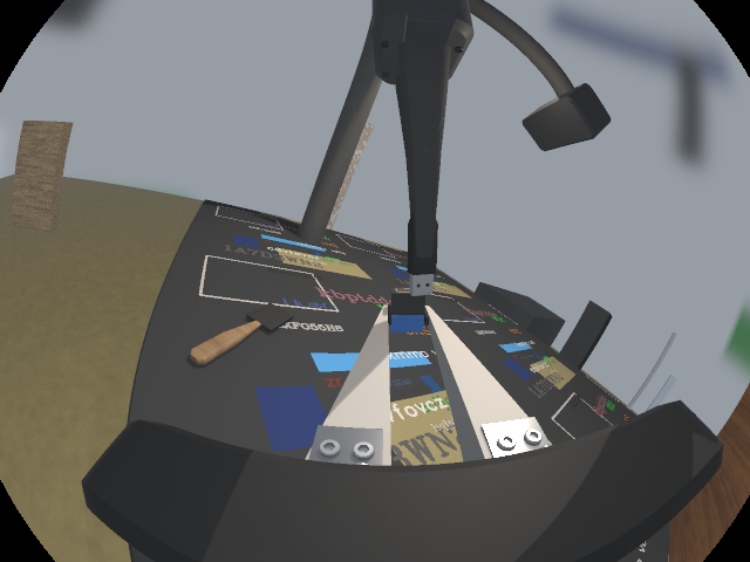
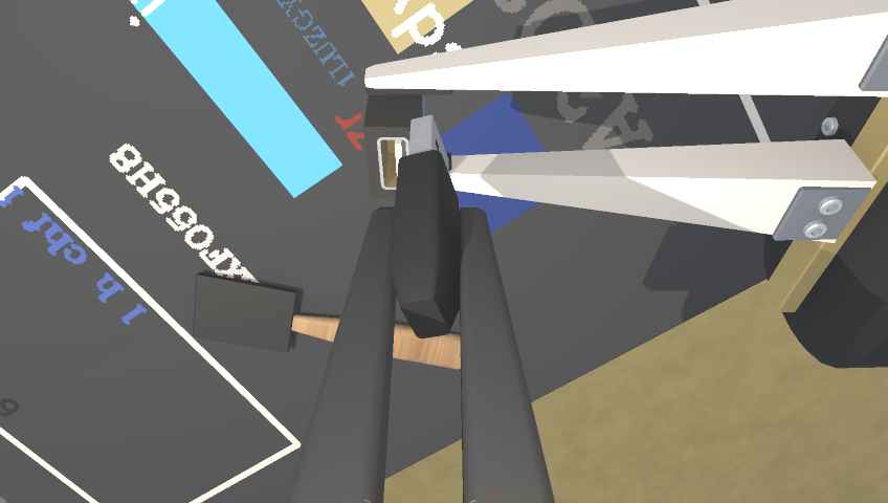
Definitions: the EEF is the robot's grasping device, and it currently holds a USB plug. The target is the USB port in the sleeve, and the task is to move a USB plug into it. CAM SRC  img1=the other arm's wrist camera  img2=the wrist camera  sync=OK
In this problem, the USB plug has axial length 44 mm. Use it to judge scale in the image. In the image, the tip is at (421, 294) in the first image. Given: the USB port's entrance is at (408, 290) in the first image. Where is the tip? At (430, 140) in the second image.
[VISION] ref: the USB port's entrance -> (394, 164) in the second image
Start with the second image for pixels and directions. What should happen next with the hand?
Twist the USB plug 16 degrees clockwise, as seen from its back end. Move the USB plug 7 mm to the left and 7 mm away from the viewer. Then guide it straight in.
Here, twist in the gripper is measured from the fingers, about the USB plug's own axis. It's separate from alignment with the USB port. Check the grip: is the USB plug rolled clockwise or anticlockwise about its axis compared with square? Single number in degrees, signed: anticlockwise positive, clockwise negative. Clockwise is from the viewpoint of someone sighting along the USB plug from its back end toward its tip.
16
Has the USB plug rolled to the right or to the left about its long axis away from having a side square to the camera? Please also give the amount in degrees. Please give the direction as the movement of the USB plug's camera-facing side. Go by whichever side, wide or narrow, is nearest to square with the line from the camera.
18 degrees left
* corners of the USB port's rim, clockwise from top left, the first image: (396, 288), (418, 289), (419, 291), (397, 291)
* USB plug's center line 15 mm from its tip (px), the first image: (422, 267)
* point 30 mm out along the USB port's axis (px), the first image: (410, 237)
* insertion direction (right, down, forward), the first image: [-0.01, 0.96, 0.28]
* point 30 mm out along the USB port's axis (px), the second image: (384, 272)
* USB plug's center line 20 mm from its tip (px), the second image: (428, 209)
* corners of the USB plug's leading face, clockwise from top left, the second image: (410, 119), (432, 113), (449, 160), (428, 164)
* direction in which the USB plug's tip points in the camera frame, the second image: [0.00, -0.75, 0.67]
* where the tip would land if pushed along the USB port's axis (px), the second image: (430, 139)
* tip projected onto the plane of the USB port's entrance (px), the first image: (421, 294)
